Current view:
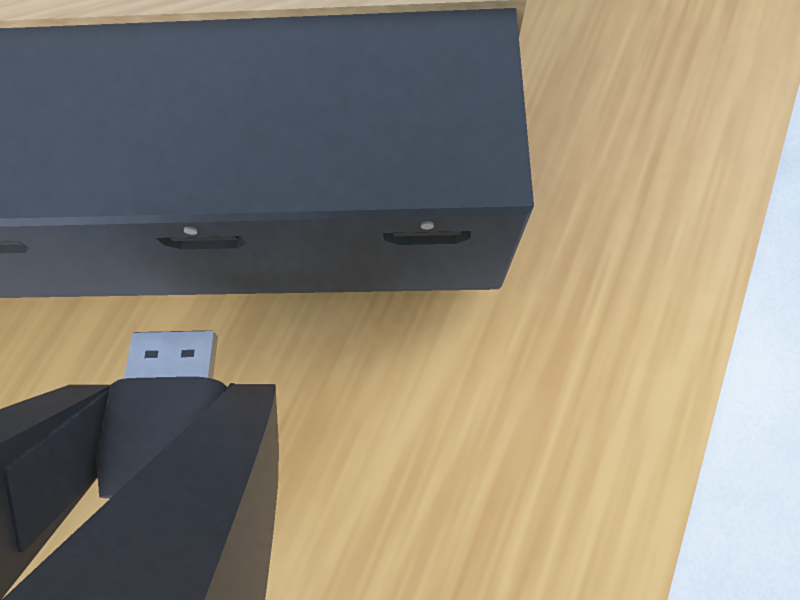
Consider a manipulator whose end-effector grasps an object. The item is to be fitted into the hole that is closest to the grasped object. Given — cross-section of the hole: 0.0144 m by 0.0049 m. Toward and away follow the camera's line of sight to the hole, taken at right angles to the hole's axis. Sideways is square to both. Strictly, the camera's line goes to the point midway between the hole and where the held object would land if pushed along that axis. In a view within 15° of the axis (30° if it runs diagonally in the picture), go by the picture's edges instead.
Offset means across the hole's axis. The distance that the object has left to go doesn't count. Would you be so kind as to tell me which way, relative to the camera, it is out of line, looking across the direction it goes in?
Away from the camera
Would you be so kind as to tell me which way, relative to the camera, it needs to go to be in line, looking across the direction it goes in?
Toward the camera
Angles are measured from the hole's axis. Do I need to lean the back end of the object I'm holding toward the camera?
No.
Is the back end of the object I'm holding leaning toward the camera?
Yes.
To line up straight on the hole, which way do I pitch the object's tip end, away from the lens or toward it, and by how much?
Toward the lens, 6.3°
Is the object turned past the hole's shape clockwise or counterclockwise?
clockwise
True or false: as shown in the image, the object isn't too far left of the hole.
False
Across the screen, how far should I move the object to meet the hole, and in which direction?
2.2 mm to the right
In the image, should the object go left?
No
